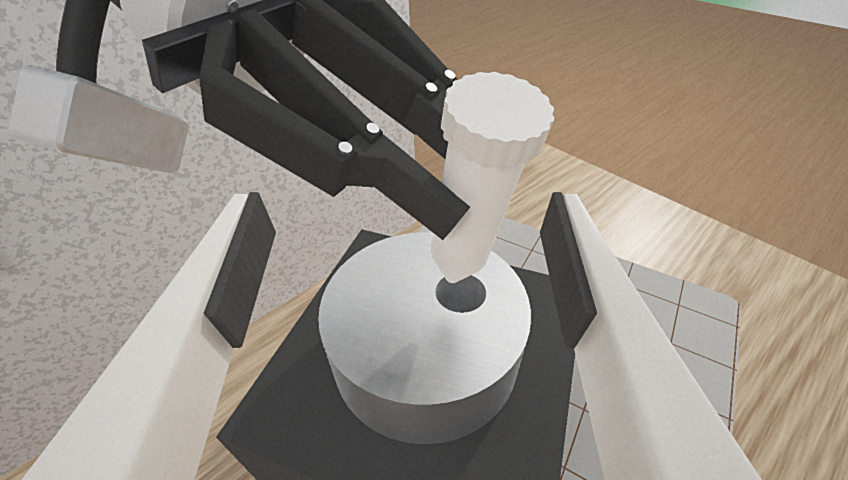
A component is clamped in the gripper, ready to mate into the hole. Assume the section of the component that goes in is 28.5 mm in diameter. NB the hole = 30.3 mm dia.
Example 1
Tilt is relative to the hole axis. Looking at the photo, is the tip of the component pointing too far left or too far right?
It's pointing too far left.

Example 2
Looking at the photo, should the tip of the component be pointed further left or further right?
It should be pointed further right.

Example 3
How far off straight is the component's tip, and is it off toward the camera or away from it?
10°, away from the camera

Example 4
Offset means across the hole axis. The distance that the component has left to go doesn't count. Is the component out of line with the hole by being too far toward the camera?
Yes

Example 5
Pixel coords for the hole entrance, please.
[460, 291]

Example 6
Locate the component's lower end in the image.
[452, 277]

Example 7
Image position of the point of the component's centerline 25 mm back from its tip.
[459, 251]

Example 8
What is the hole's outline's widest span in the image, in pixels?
51

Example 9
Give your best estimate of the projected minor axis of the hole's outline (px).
40

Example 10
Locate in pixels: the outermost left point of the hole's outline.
[435, 290]

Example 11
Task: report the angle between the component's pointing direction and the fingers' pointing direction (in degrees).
75

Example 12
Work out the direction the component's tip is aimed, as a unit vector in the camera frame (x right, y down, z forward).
[-0.09, 0.57, 0.82]

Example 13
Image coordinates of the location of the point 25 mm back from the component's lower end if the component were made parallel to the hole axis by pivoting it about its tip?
[453, 243]

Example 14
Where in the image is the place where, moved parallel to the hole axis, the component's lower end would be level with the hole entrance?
[451, 303]
